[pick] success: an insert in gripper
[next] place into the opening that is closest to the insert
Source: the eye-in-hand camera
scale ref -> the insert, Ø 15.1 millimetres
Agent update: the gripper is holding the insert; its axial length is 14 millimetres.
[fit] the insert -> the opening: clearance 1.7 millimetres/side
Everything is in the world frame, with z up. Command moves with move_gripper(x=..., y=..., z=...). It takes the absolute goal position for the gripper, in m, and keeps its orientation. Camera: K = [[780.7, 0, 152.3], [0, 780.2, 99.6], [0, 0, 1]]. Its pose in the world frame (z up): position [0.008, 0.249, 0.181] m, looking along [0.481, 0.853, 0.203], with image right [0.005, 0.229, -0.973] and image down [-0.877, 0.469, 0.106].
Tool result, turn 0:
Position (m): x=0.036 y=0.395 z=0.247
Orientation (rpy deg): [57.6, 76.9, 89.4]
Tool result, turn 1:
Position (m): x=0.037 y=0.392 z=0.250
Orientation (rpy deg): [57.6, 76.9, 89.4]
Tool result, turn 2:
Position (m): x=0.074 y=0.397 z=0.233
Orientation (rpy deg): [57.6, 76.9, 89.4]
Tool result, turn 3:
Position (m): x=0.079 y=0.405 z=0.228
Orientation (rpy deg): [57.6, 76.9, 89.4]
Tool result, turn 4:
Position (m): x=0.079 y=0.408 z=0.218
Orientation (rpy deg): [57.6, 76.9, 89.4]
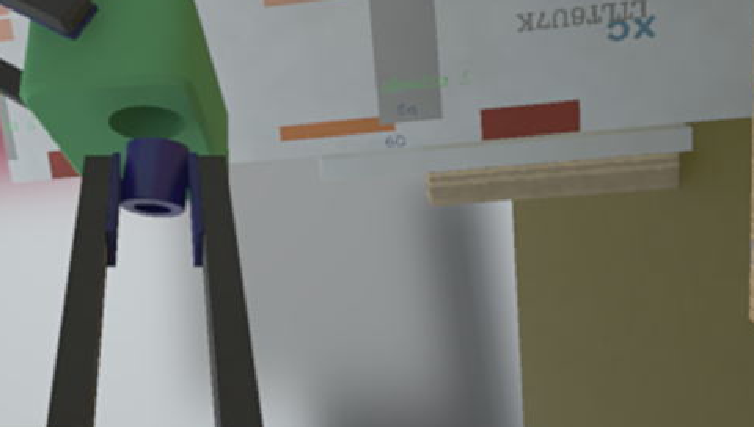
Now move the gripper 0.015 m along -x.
move_gripper(x=0.064, y=0.408, z=0.218)

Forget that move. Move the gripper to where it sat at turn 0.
move_gripper(x=0.036, y=0.395, z=0.247)

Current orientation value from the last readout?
[57.6, 76.9, 89.4]

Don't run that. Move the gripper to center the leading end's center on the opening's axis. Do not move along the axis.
move_gripper(x=0.079, y=0.409, z=0.221)
